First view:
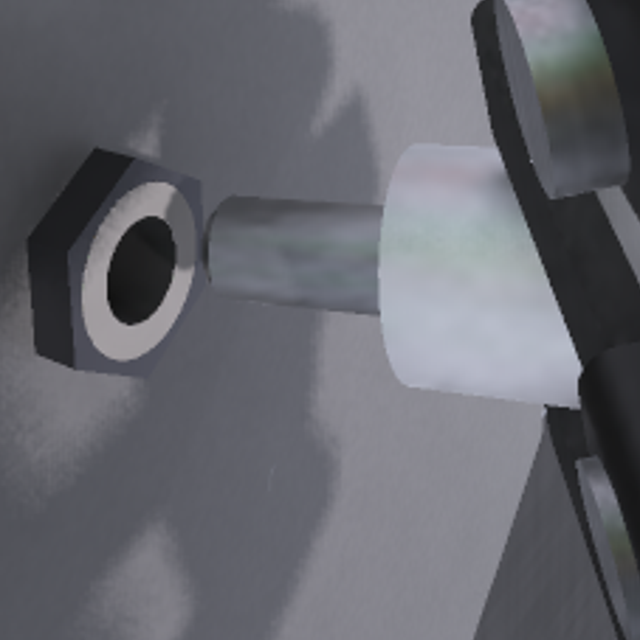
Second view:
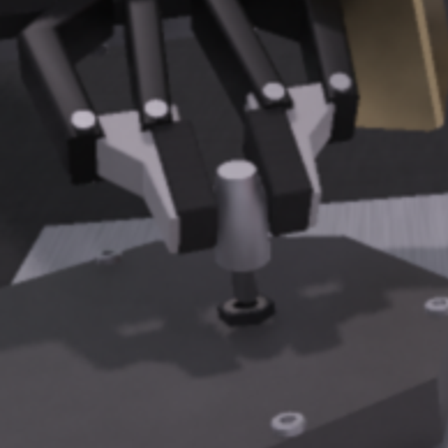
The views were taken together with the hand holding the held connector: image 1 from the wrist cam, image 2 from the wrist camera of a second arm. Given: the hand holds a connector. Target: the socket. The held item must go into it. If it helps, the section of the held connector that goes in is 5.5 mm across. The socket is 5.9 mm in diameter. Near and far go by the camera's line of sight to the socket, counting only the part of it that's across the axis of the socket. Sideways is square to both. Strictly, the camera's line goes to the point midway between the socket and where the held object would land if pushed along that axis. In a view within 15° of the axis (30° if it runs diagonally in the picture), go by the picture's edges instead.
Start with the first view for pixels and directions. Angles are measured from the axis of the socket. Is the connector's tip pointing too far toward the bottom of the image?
Yes
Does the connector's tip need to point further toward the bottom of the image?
No
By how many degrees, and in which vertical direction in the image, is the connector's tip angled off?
10° down
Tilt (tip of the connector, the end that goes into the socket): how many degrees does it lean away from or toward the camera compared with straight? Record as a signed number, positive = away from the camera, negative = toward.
-8°
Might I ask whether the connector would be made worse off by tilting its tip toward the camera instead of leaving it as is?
Yes
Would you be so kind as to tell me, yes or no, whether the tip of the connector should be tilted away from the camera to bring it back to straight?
Yes
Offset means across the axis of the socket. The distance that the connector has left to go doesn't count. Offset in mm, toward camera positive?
-2.3 mm
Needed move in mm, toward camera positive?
2.3 mm
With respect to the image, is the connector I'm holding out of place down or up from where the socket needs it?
up
